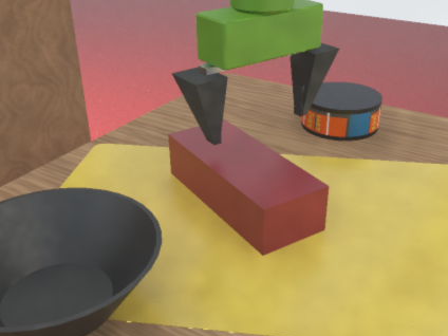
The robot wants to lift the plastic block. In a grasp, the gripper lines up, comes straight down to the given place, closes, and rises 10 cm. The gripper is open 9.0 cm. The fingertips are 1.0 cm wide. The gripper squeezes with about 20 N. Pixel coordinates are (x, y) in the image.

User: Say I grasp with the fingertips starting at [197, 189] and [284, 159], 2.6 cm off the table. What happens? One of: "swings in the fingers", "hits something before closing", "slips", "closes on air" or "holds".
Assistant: holds
